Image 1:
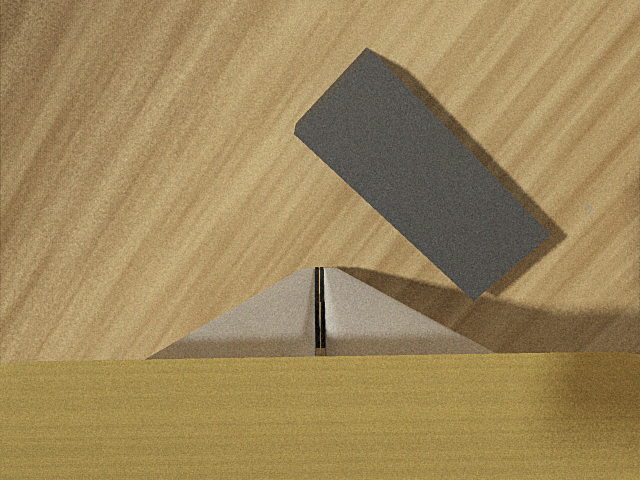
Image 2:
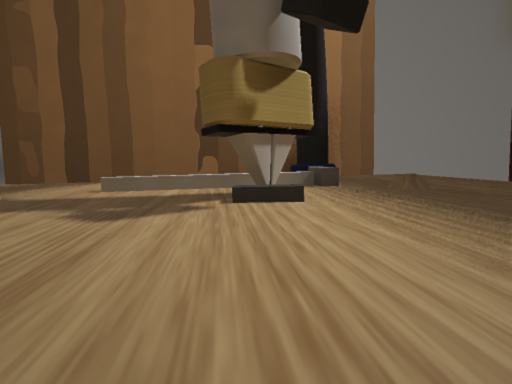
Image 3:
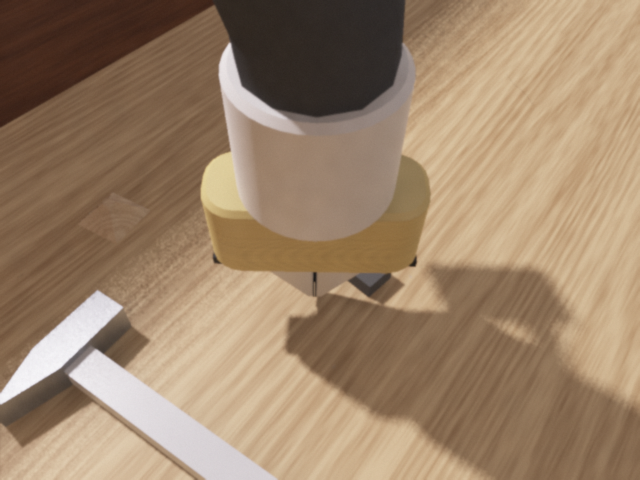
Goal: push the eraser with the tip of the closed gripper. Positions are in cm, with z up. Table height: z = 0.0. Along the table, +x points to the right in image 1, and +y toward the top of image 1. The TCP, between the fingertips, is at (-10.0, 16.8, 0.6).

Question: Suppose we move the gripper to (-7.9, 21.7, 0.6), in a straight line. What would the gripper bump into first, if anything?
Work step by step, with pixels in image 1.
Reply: Path of the gripper's tip: (319, 287) to (427, 64)
Height above the table: 0.6 cm to 0.6 cm
After 1.6 cm, a finger hits the eraser at (379, 210).
Answer: The eraser
